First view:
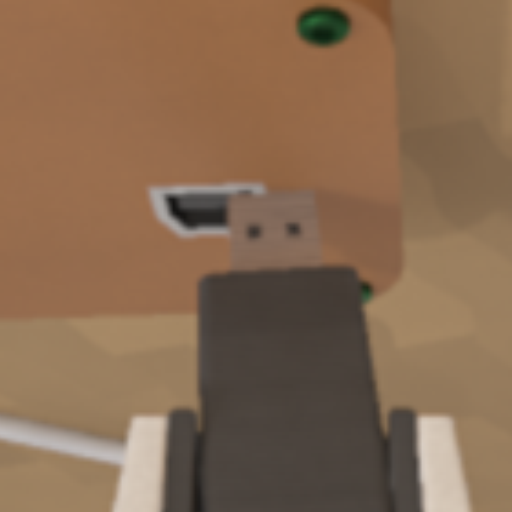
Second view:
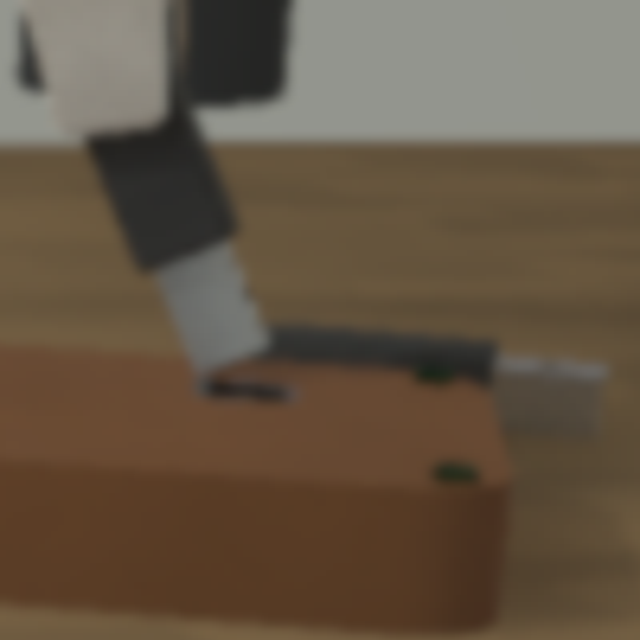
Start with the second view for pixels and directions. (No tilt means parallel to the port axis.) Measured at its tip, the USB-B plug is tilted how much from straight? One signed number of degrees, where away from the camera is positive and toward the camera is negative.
-6°
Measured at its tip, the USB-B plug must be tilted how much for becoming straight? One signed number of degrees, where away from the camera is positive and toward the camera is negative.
+6°
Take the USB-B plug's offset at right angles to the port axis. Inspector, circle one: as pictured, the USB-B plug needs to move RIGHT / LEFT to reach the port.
Right
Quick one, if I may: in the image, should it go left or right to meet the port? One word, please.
right
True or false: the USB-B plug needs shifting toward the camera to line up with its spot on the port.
True
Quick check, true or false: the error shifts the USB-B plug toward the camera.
False
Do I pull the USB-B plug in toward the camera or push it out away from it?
Pull it in toward the camera, 5.8 mm.
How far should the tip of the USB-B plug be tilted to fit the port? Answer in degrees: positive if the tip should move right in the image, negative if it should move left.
-26°
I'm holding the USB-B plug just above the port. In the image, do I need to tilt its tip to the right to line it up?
No
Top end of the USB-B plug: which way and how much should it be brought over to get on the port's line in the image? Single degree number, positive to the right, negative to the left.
26°
